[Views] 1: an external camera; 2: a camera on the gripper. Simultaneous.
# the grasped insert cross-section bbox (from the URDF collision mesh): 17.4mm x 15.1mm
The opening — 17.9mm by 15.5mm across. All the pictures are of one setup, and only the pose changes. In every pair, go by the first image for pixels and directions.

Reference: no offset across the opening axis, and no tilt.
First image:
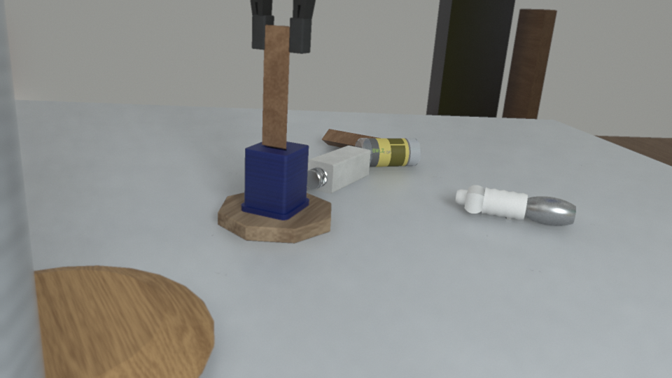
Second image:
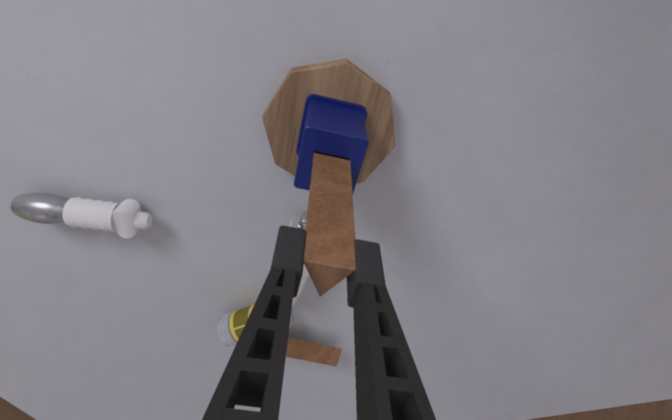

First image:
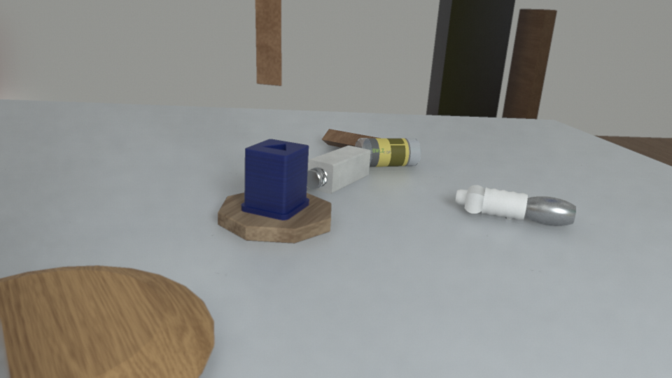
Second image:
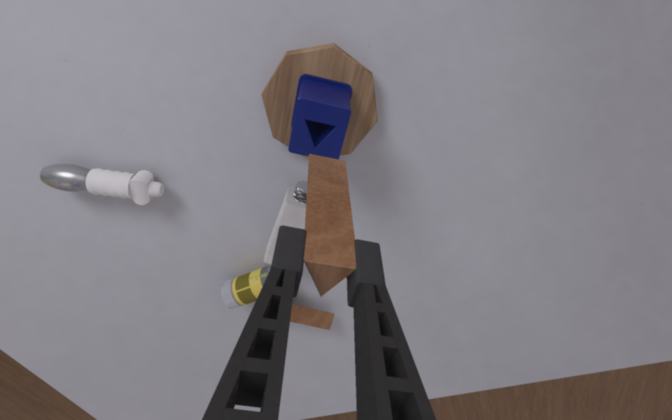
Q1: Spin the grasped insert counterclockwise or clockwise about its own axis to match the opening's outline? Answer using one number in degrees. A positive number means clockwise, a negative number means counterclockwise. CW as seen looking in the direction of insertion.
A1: 0

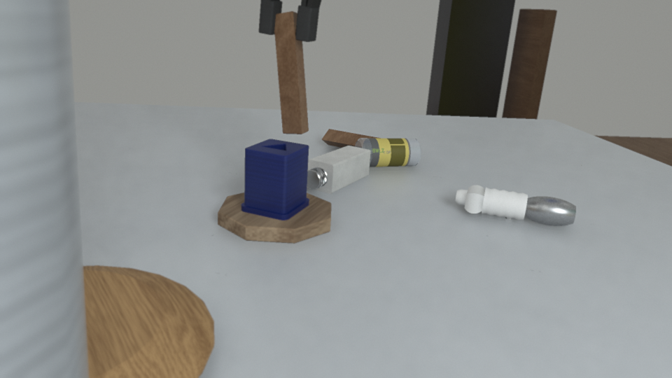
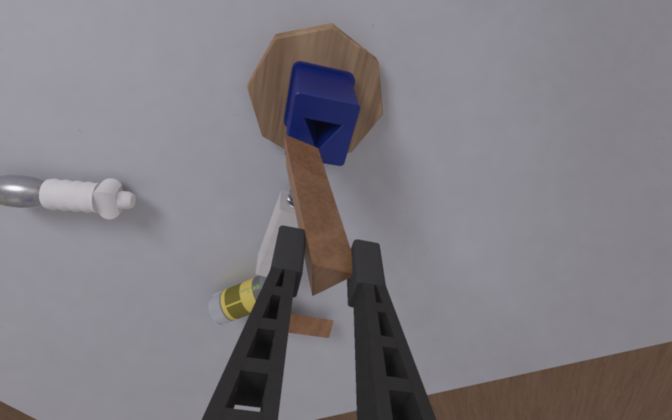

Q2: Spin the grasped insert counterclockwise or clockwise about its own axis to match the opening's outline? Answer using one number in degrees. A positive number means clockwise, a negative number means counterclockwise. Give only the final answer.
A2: -18

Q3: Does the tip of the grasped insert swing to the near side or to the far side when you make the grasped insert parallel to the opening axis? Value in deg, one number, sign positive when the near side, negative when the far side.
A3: -7
